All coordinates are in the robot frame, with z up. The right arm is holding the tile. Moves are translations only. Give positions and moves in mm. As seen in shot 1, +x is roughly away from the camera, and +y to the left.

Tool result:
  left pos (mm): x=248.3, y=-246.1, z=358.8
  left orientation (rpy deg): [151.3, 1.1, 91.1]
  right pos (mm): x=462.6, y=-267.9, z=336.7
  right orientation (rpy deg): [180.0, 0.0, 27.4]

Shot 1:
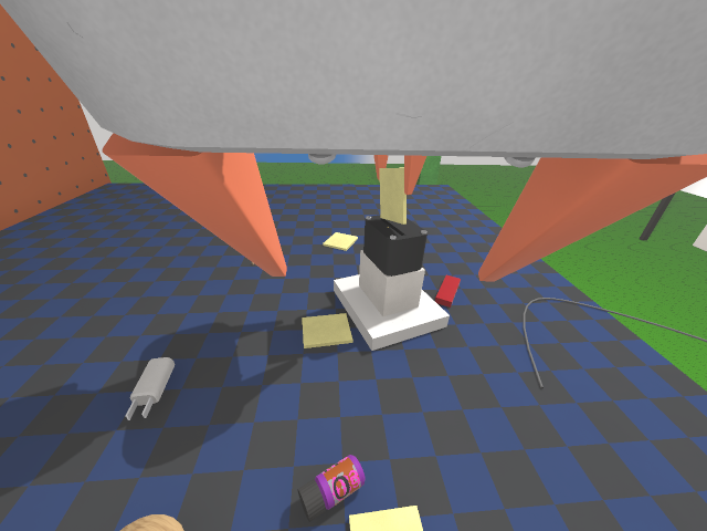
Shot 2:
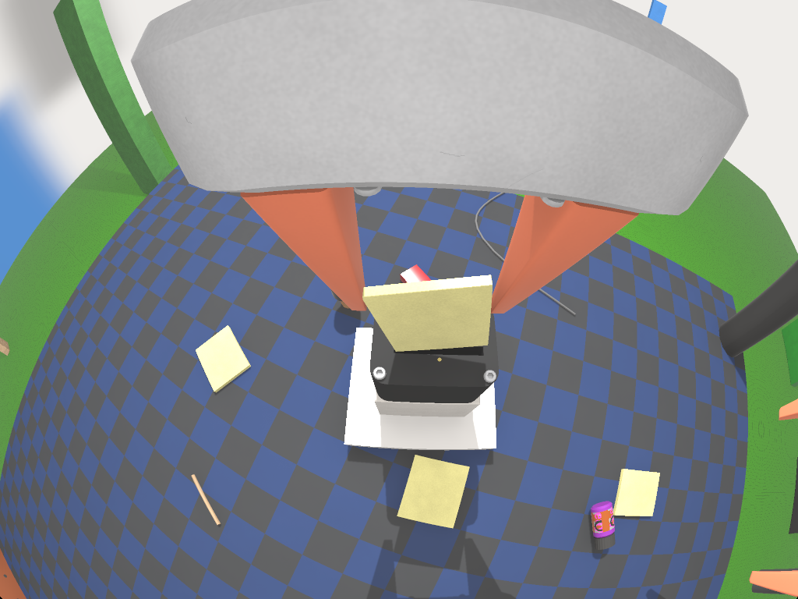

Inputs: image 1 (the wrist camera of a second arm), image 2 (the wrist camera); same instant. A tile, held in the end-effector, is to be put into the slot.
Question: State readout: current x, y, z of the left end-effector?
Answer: x=248.3, y=-246.1, z=358.8
